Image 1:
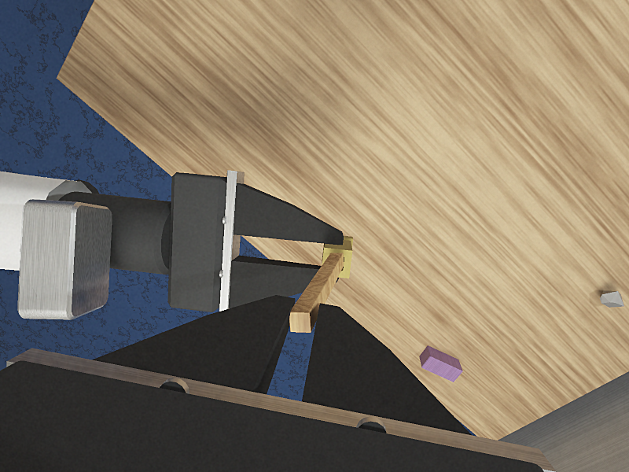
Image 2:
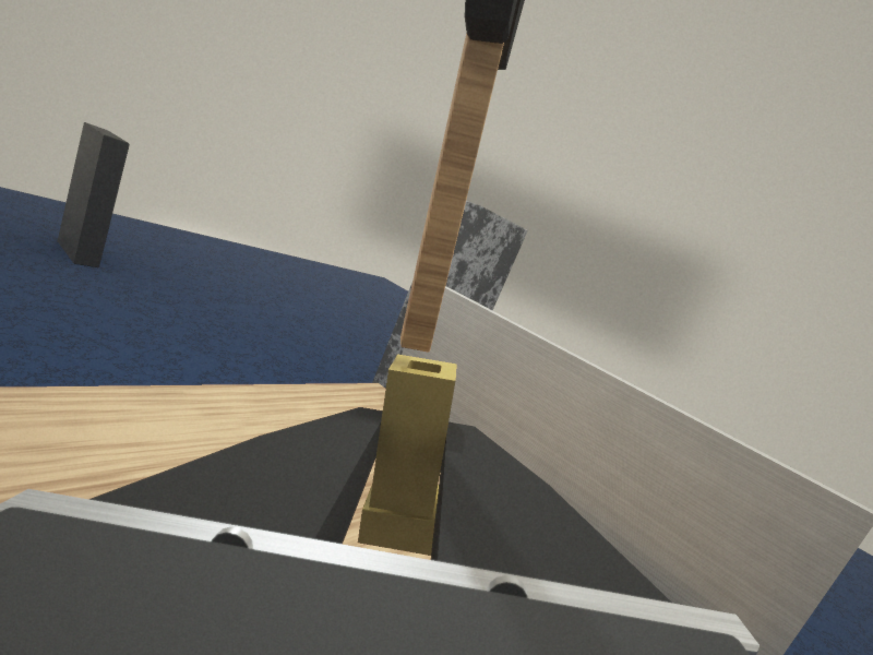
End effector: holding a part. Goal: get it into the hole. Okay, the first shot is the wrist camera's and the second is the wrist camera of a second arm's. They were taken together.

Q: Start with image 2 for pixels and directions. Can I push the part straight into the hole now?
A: Not yet. Tilt the part's tail end 4° left and 8° away from the camera, pivoting on its tip. Turn it 10° clockwise, as seen from its tail end. Move the part 3.5 mm right. Then slide it straight in.
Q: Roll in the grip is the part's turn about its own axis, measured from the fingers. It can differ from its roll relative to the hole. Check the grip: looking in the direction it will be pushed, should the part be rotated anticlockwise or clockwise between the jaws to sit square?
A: It should be rotated clockwise between the jaws.
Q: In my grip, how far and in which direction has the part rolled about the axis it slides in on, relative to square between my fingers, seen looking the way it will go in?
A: 13° counterclockwise
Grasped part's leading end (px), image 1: [337, 259]
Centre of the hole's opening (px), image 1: [336, 263]
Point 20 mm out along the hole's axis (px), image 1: [336, 271]
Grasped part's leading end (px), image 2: [414, 344]
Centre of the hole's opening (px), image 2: [424, 366]
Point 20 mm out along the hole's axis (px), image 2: [436, 291]
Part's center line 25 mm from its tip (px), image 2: [436, 251]
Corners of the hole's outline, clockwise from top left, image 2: [410, 360], [441, 365], [440, 373], [406, 368]
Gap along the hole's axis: 5.4 mm
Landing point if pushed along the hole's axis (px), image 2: [411, 364]
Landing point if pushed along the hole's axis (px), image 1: [337, 257]
